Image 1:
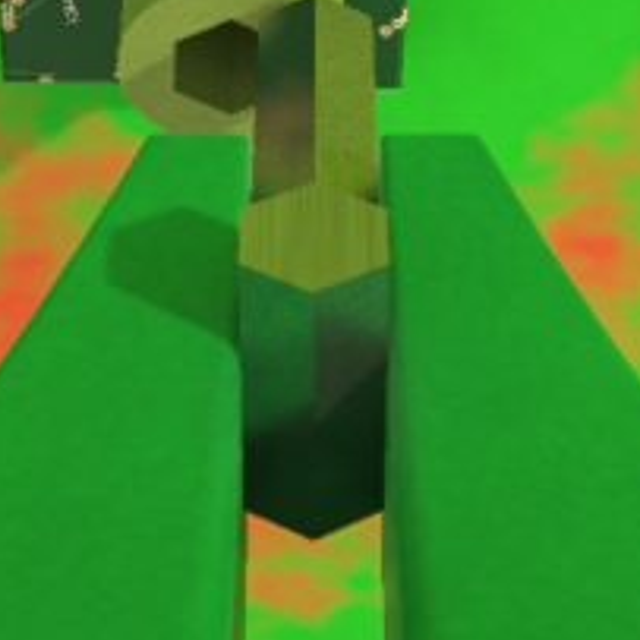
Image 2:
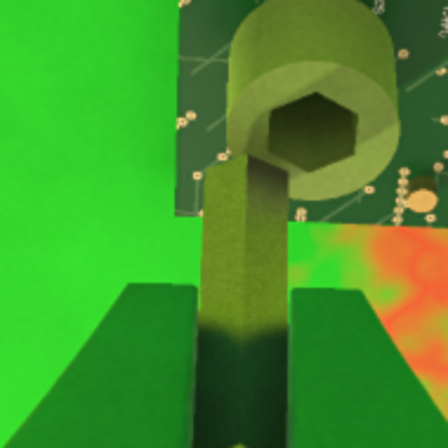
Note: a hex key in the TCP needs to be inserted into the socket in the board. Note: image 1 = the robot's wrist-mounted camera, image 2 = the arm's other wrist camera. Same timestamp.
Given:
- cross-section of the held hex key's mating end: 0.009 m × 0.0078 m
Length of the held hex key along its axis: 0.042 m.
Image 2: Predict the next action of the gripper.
Tilt the hex key's rear end 9° nearer to the camera, pivoting on its tip. Shift the hex key 6.2 mm to the right and 4.3 mm nearer to the camera. Then guide it straight in.
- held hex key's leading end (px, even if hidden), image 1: [315, 41]
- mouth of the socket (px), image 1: [230, 68]
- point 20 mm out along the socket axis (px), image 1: [222, 284]
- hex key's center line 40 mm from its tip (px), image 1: [313, 457]
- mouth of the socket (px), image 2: [312, 133]
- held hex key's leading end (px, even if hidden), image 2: [246, 182]
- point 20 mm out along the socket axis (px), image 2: [314, 275]
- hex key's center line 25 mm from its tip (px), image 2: [240, 398]
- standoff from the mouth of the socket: 2.0 mm
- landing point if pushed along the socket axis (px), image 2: [246, 169]
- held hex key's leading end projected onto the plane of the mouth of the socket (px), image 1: [315, 21]
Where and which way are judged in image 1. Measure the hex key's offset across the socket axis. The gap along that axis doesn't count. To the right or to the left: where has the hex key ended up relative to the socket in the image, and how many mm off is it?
To the right, 6.0 mm
